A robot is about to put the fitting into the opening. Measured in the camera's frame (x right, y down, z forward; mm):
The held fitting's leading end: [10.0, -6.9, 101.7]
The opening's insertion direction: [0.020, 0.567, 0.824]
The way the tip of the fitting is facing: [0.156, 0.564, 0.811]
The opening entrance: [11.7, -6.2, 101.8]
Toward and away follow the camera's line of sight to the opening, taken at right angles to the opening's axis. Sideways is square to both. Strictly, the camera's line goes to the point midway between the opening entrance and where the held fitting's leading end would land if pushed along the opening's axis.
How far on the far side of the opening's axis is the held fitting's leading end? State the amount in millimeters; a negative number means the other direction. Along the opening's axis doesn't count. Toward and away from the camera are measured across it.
0.3
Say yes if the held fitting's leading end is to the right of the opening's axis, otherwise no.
no
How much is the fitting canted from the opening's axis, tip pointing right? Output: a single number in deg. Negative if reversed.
8
